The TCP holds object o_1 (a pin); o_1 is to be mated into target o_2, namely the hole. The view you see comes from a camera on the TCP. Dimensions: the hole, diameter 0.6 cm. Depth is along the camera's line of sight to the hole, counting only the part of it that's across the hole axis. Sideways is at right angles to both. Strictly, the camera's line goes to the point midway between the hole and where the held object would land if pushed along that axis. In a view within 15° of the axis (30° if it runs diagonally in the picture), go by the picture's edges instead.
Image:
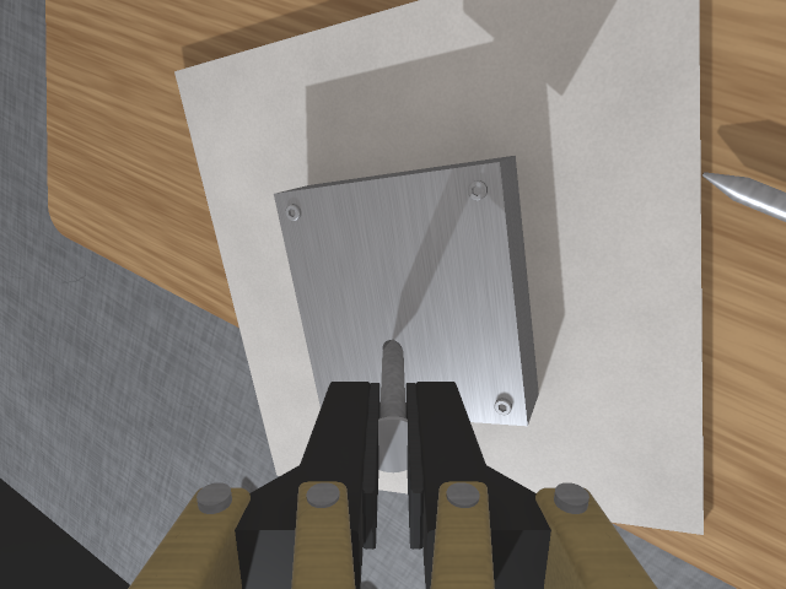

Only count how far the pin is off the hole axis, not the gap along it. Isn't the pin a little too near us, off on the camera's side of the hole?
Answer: Yes
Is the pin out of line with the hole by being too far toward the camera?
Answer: Yes
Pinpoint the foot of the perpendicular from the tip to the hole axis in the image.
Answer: (392, 350)
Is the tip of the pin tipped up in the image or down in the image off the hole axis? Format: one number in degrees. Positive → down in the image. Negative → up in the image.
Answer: -18
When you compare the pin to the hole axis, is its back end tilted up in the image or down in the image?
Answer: Down
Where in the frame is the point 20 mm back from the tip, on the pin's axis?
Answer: (392, 377)
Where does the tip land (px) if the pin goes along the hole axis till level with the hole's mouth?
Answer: (393, 339)
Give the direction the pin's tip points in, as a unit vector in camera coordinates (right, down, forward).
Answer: [0.00, -0.34, 0.94]
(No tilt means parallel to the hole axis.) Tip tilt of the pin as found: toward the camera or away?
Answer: As found, the tip is tilted 15° away from the camera.
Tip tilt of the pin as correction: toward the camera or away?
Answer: As correction, the tip should be tilted 15° toward the camera.
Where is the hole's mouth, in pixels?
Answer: (392, 350)
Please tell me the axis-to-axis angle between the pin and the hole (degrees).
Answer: 24
